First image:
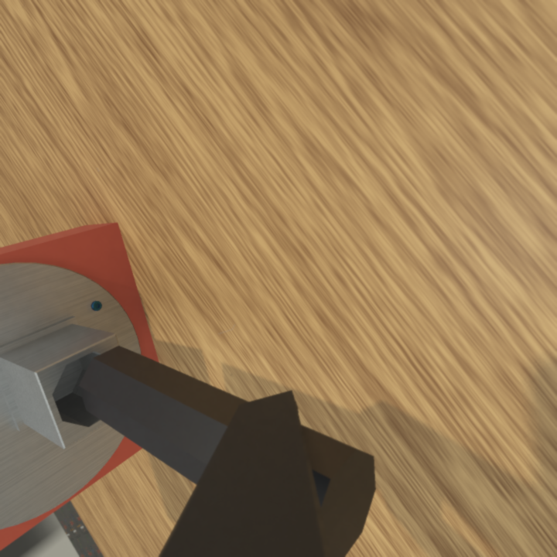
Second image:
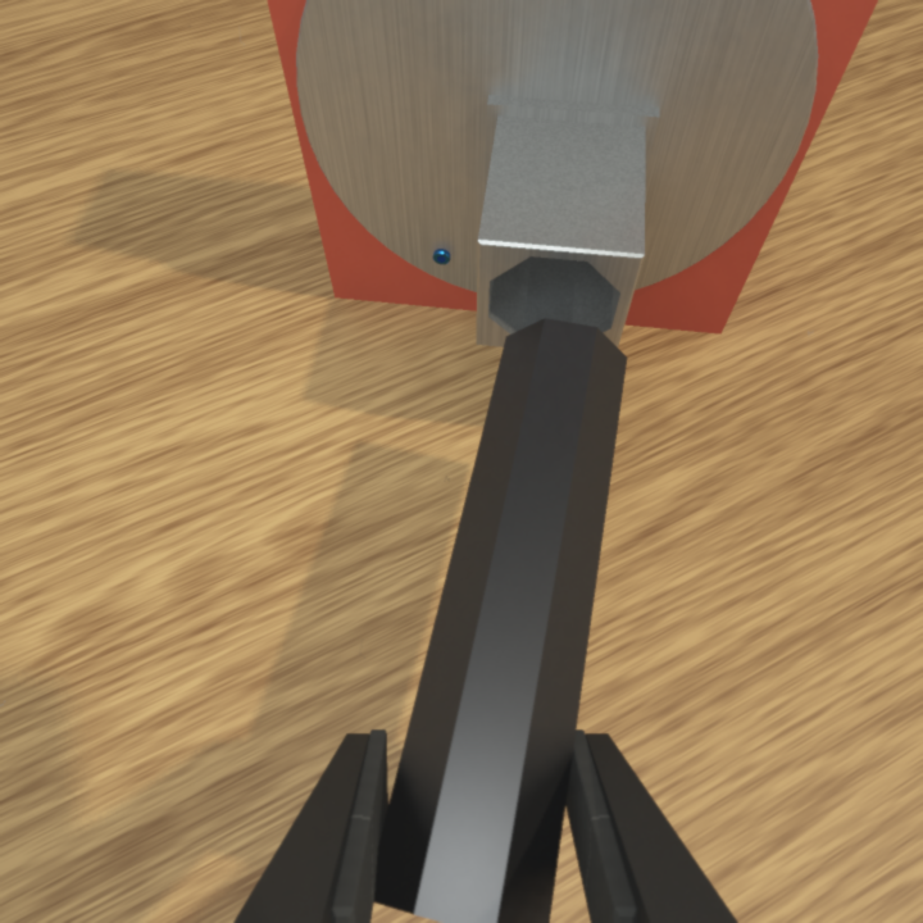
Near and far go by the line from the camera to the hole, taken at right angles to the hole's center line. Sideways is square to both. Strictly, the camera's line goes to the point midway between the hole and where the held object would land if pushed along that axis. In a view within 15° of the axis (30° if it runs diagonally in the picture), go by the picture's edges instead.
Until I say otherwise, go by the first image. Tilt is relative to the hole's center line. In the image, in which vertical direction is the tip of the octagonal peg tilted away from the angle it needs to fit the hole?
Up

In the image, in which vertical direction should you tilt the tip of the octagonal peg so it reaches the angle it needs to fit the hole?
Down

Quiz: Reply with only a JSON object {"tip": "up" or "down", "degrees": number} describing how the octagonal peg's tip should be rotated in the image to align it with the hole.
{"tip": "down", "degrees": 5}

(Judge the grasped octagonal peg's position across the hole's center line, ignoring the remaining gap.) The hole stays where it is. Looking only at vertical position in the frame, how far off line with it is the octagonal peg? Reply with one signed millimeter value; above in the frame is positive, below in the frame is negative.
+4.6 mm

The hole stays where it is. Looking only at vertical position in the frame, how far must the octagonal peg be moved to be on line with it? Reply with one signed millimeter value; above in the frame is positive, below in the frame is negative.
-4.6 mm

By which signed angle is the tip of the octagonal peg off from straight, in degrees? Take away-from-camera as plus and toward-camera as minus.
-3°
